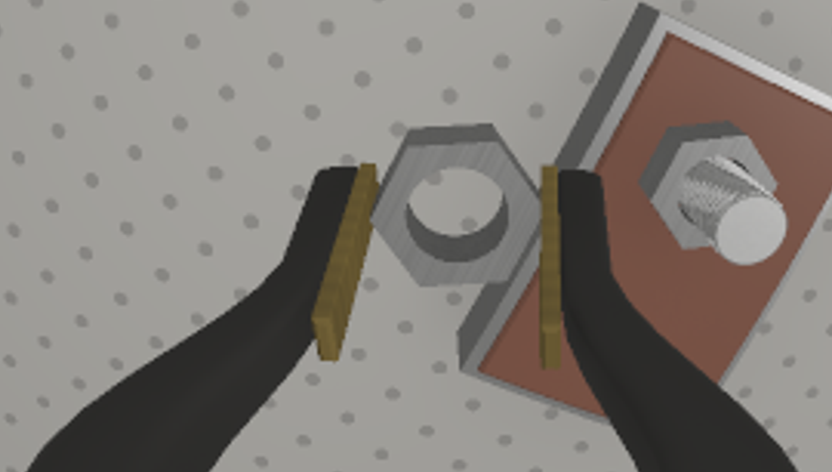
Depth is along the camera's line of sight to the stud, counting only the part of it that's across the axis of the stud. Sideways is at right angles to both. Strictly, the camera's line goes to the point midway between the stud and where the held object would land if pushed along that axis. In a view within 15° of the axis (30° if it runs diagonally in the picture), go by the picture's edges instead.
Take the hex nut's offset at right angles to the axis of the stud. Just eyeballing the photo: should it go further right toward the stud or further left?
It should go further right.
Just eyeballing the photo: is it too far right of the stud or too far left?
It's too far left.
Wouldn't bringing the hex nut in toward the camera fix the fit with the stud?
No
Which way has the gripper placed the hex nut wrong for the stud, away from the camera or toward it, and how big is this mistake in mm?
Toward the camera, 24 mm.
